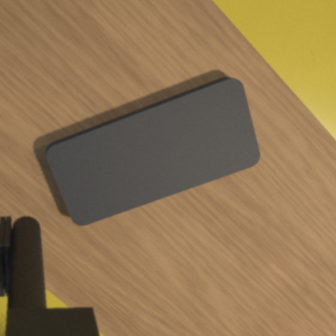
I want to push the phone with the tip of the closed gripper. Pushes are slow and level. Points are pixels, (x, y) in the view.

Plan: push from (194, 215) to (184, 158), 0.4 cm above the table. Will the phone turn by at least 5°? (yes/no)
yes
